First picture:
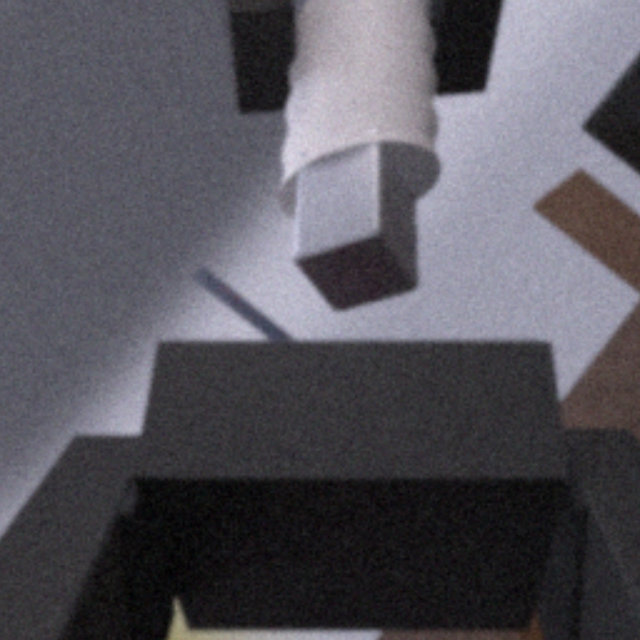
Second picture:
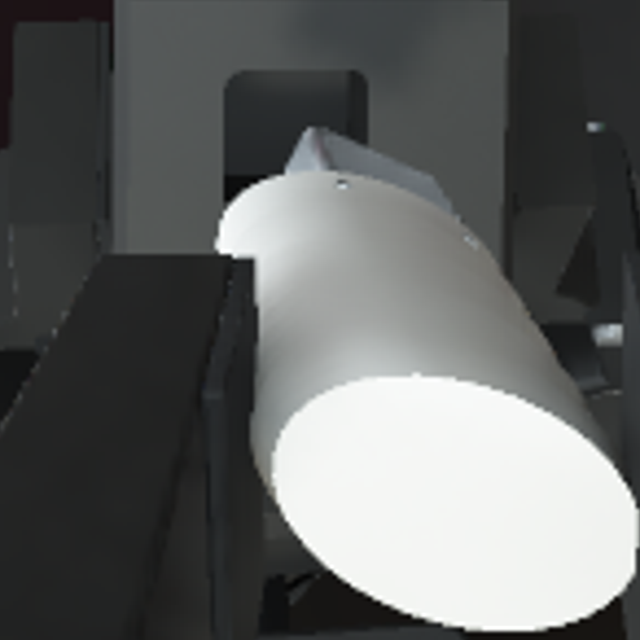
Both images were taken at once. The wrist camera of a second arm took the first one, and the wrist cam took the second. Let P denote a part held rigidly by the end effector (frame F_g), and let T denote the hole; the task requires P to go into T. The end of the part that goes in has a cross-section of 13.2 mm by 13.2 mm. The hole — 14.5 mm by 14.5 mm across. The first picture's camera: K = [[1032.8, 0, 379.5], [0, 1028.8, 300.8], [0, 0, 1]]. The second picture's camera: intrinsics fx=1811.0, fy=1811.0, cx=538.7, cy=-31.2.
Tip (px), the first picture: [356, 275]
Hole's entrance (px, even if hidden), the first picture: [337, 433]
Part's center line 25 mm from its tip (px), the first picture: [359, 146]
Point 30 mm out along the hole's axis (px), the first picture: [344, 251]
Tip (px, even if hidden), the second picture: [342, 216]
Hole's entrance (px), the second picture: [296, 141]
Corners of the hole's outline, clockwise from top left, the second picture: [224, 70], [369, 69], [366, 209], [223, 213]
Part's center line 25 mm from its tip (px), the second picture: [381, 309]
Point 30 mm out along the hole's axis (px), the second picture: [330, 212]
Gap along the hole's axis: 2.38 cm
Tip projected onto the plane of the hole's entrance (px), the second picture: [314, 159]
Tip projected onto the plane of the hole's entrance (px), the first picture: [352, 424]
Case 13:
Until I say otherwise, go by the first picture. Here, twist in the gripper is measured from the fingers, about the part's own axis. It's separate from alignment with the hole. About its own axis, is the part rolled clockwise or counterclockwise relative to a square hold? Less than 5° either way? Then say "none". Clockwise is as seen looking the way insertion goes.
Clockwise
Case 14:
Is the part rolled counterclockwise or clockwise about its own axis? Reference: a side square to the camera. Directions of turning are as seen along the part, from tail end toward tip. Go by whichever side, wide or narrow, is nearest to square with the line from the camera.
Clockwise
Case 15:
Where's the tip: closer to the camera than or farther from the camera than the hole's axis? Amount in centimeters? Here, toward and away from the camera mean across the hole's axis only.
0.20 cm closer
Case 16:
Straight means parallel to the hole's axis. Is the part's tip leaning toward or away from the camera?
It's leaning away from the camera.
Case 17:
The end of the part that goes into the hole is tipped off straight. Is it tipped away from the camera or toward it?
away
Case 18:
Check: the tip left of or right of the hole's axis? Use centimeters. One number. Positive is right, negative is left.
0.17
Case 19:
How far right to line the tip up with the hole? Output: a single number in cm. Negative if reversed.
-0.17
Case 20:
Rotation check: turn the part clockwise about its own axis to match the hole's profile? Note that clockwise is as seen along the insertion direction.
No
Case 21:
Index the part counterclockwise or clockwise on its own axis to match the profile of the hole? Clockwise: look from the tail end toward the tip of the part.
Counterclockwise
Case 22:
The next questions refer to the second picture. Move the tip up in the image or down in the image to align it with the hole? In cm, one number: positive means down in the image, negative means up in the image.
-0.19
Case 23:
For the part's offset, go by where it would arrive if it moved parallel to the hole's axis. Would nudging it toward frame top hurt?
No
